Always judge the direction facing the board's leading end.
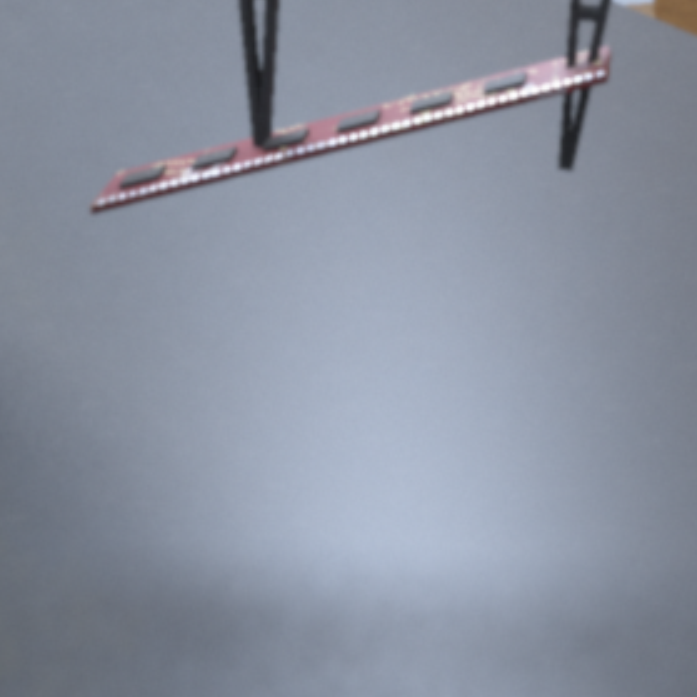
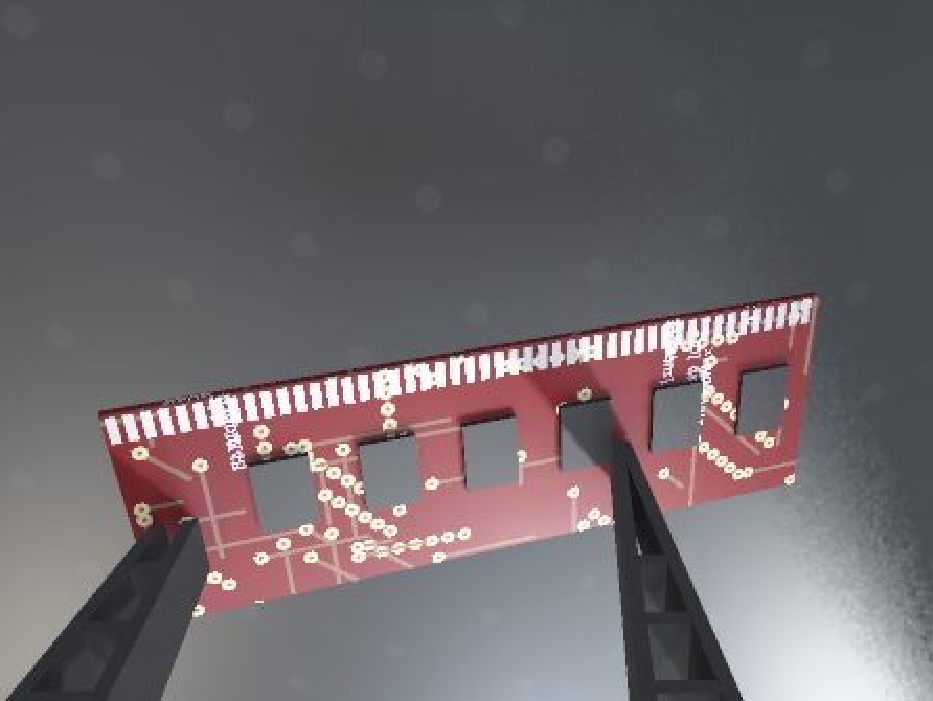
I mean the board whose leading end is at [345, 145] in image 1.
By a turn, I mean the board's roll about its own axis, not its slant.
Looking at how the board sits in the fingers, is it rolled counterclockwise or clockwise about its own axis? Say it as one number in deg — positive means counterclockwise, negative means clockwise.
19

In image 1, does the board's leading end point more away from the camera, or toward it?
Toward

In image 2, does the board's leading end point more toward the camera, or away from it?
Toward
